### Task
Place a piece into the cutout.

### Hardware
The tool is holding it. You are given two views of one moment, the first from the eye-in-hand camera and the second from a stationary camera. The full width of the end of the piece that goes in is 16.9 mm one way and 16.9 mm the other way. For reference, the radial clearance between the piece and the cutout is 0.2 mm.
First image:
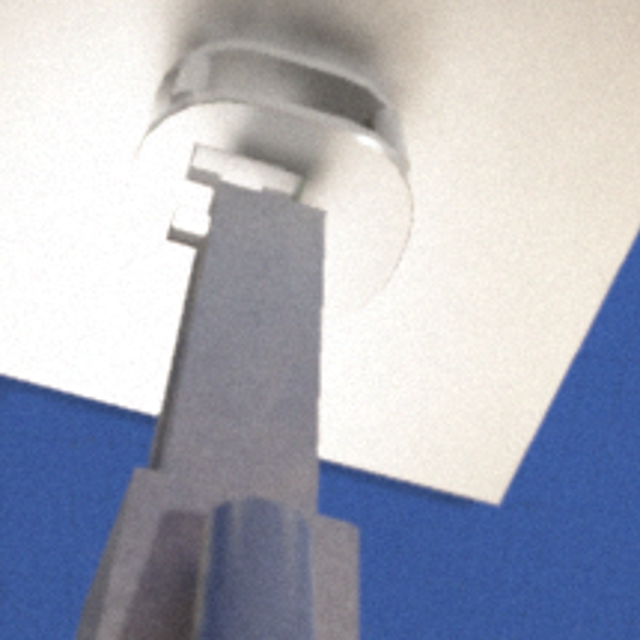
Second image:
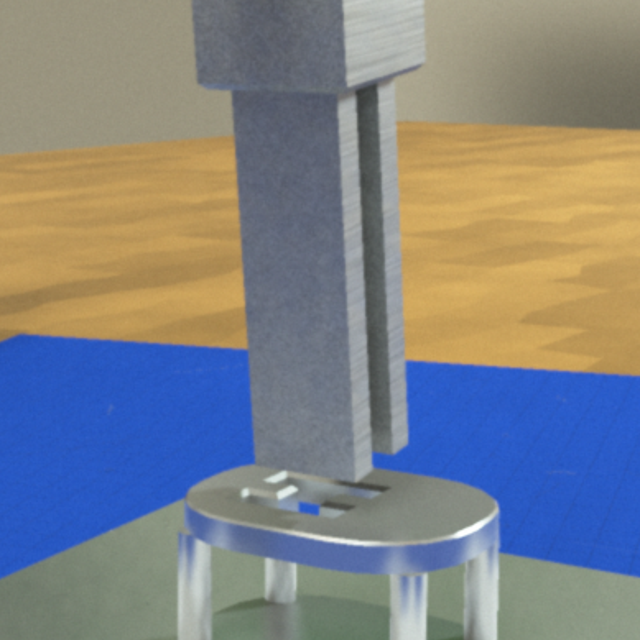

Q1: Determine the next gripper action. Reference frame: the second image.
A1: Tilt the piece's rear end 3° right and 6° away from the camera, pivoting on its tip. Shift the piece 4 mm left and 2 mm away from the camera. Then slide it straight in.
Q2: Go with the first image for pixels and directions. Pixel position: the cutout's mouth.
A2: (234, 208)
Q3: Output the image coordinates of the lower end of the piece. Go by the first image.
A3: (257, 236)
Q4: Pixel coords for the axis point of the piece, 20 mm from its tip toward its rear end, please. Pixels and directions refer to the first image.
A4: (246, 325)
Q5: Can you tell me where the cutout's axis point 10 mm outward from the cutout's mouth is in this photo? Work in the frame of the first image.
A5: (230, 240)
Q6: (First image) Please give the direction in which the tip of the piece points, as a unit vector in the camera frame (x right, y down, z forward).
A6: [0.06, -0.48, 0.88]
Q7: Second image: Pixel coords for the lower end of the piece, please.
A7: (332, 454)
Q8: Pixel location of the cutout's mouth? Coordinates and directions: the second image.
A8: (308, 493)
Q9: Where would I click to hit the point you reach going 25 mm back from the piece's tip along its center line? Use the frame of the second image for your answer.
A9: (324, 294)
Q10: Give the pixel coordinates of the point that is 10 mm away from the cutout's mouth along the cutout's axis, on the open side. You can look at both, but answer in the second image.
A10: (309, 429)
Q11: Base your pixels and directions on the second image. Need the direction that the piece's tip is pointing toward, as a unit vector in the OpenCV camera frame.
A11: [0.06, 0.97, 0.25]
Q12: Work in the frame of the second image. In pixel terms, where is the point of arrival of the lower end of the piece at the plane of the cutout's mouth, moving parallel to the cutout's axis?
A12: (332, 497)
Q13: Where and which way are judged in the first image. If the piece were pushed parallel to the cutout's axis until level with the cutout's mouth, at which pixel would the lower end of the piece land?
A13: (259, 216)
